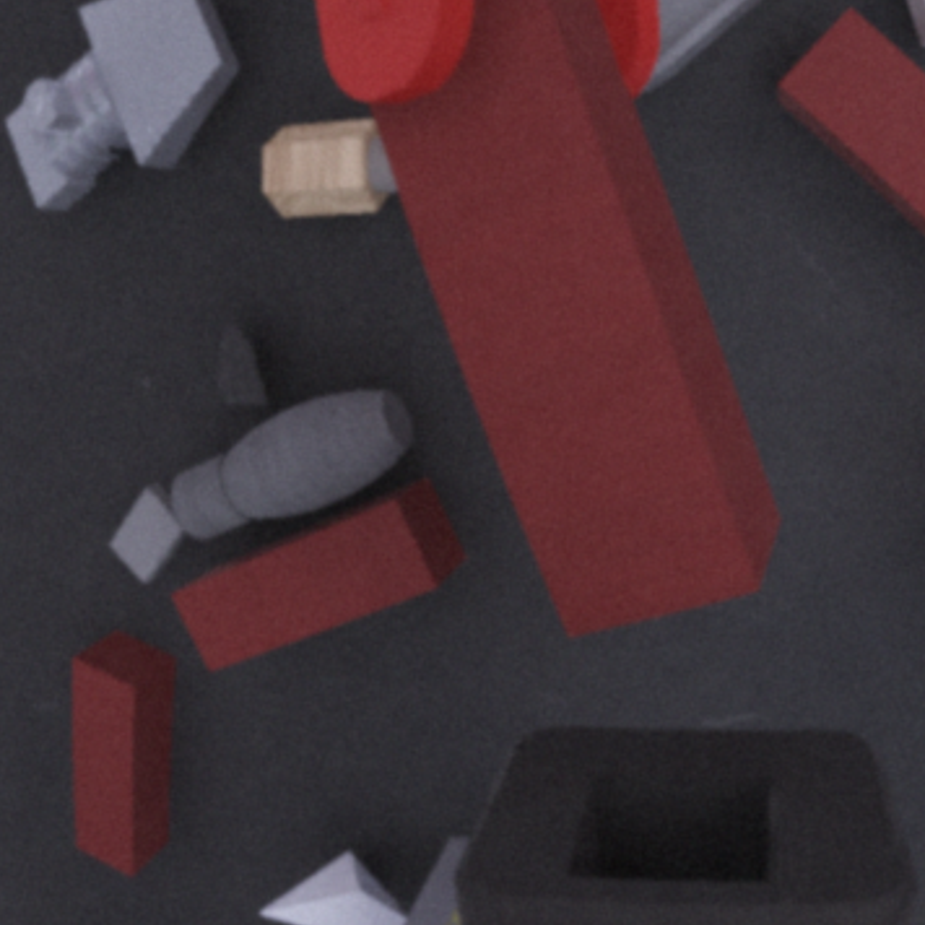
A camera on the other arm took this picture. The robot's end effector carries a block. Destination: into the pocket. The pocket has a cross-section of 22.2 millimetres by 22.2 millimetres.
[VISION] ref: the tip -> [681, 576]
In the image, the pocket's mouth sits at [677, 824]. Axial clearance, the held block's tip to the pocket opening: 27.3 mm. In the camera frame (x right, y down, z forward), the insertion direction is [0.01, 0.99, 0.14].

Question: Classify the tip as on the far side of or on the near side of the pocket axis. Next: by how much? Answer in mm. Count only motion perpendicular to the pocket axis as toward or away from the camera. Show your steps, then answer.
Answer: Tip at [681, 576], pocket at [677, 824]
Gap along the axis ≈ 27.3 mm
Pushed straight in, it lands at [683, 783]
Its miss has a component of 41.0 px to the far side
Scale that way ≈ 4.37 px/mm
Offset = 41.0 / 4.37 = 9.4 mm
So: far side, 9.4 mm

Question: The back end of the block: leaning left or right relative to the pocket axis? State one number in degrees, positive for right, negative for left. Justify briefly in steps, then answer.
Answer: Tip at [681, 576]
50 mm back along its center line: [526, 154]
If it were straight, that would be at [678, 126]
The difference has a component of 151.8 px left
At about 9.25 px/mm, that's 151.8 / 9.25 = 16.4 mm
Its back end leans asin(16.4 / 50) = 19° that way, so its tip points right
So: -19

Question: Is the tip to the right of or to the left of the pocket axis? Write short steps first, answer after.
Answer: Tip at [681, 576], pocket at [677, 824]
Gap along the axis ≈ 27.3 mm
Pushed straight in, it lands at [683, 783]
Its miss has a component of 6.8 px right
Scale that way ≈ 8.45 px/mm
Offset = 6.8 / 8.45 = 0.8 mm
So: right

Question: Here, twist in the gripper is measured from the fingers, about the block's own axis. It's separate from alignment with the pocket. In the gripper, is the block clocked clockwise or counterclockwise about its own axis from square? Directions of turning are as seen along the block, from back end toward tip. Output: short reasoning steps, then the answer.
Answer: Across its tip, its midline runs from [596, 598] to [771, 552]
Square in the fingers, that would run from [610, 584] to [761, 566]
So it's rolled about 20° counterclockwise
So: counterclockwise

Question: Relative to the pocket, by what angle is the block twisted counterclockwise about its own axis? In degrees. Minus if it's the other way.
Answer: -9

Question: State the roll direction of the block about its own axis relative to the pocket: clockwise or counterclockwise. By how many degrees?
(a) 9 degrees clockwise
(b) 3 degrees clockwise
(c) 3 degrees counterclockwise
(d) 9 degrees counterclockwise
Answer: a

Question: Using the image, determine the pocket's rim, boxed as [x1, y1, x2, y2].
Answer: [565, 773, 778, 881]

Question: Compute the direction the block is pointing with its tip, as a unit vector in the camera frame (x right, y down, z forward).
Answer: [0.33, 0.93, 0.14]

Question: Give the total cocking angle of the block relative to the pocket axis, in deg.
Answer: 19 degrees
